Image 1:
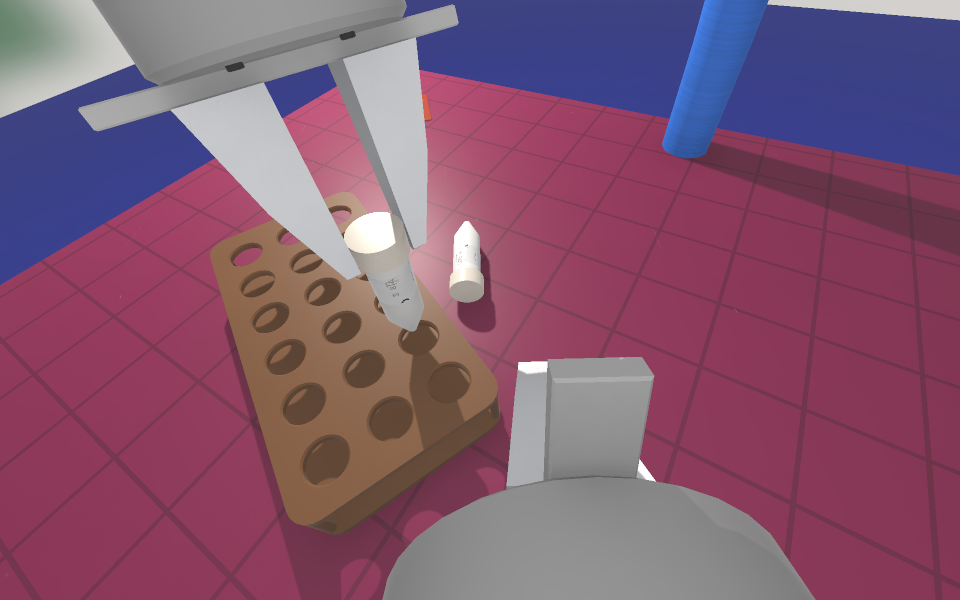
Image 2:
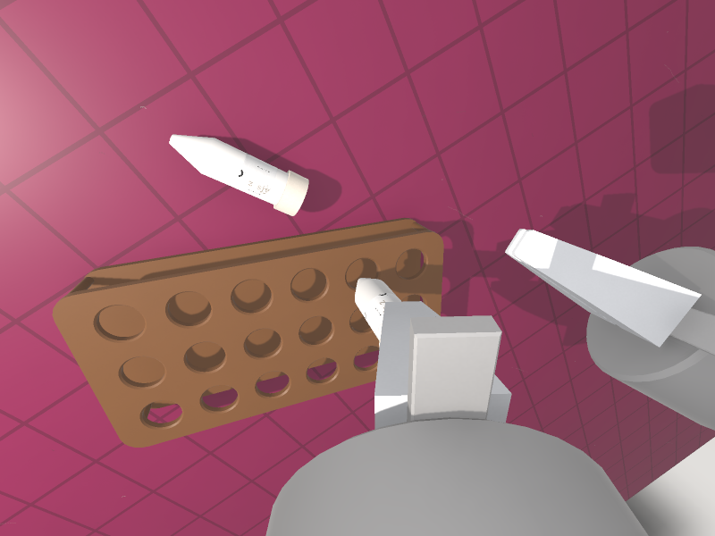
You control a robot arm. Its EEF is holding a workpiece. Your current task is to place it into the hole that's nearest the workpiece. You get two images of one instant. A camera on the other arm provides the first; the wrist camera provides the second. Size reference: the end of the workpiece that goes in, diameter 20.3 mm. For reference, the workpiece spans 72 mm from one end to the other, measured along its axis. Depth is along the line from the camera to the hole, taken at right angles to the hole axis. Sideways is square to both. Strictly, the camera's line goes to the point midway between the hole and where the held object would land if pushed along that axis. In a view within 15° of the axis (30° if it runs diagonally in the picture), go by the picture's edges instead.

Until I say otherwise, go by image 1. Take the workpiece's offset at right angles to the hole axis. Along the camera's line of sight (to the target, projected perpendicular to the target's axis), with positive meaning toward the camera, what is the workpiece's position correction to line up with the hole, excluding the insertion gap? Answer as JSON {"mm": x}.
{"mm": 3.1}
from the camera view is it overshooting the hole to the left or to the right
to the left
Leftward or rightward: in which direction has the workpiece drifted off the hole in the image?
Leftward
